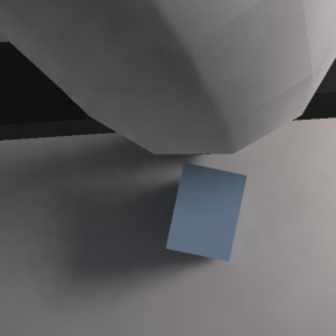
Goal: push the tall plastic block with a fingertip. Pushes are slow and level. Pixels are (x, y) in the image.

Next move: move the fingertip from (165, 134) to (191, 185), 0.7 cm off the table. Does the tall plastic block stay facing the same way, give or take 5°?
Yes.
